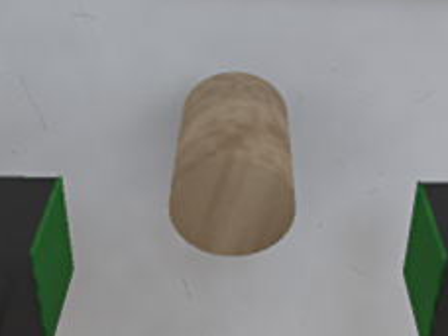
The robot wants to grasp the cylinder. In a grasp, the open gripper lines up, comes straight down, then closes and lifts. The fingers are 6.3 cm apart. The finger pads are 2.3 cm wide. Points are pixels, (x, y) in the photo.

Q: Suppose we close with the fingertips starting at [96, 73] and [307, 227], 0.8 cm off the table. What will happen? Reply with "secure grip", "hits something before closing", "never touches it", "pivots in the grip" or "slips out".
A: secure grip
